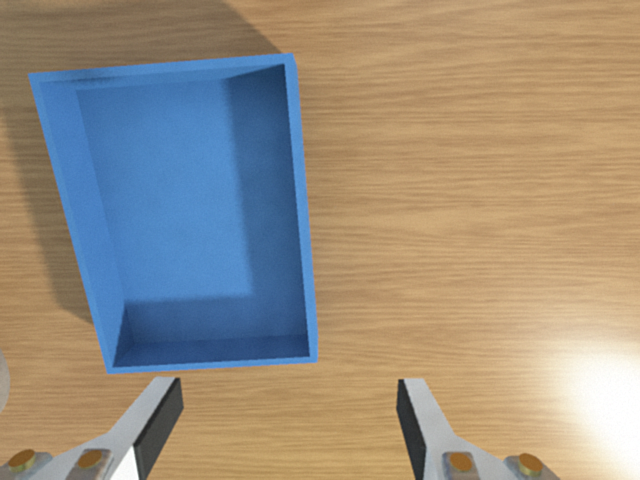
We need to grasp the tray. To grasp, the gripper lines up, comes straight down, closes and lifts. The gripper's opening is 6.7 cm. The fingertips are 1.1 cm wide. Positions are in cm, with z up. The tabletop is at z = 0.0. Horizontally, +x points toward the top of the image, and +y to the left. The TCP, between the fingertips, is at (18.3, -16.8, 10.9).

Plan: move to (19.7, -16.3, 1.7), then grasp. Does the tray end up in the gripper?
Yes.

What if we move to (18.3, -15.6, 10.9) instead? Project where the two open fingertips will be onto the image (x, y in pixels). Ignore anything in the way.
(144, 392) and (358, 393)

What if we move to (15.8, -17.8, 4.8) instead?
(254, 350) and (389, 351)

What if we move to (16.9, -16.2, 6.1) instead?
(211, 347) and (358, 348)

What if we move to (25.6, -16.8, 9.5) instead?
(174, 149) and (401, 149)
